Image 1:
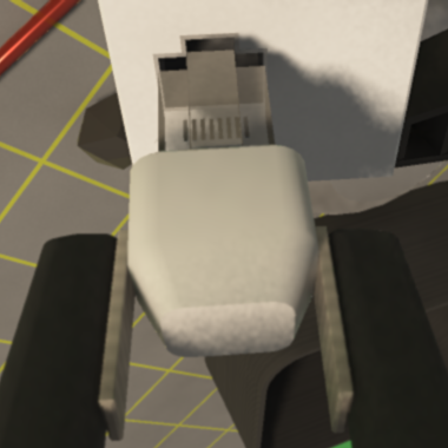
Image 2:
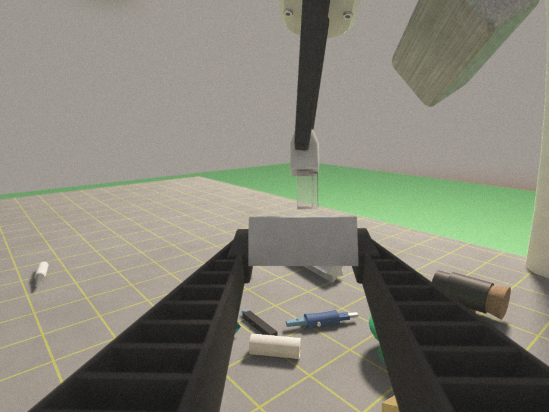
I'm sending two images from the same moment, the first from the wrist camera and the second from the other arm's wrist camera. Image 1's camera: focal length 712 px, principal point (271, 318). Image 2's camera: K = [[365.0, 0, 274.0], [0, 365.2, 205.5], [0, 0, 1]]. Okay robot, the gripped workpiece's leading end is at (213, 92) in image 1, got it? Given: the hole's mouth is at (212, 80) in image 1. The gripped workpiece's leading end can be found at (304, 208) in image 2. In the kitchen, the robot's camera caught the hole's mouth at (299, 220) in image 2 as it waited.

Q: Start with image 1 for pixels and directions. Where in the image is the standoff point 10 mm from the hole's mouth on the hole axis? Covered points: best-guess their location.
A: (216, 138)
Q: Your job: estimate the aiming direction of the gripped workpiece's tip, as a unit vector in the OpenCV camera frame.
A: [-0.09, -0.83, 0.56]
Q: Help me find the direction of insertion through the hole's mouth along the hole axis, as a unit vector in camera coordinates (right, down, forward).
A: [-0.09, -0.83, 0.56]
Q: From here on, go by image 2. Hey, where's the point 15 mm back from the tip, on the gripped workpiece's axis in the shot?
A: (304, 172)
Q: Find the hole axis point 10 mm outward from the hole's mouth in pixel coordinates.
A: (298, 196)
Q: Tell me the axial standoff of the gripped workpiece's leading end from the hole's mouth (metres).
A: 0.005
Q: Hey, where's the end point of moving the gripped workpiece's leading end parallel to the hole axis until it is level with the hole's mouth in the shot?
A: (305, 220)
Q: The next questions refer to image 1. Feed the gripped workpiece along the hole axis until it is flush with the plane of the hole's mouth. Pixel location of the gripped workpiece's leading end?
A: (211, 63)
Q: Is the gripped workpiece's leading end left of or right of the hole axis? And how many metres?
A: 0.000 m
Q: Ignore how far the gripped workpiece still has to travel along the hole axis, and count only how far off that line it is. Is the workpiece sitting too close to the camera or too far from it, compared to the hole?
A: Too close
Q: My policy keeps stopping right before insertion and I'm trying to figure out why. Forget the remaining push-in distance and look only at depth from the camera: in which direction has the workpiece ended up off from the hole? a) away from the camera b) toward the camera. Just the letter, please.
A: b
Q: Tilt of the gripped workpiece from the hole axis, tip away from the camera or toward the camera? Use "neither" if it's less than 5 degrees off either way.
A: neither
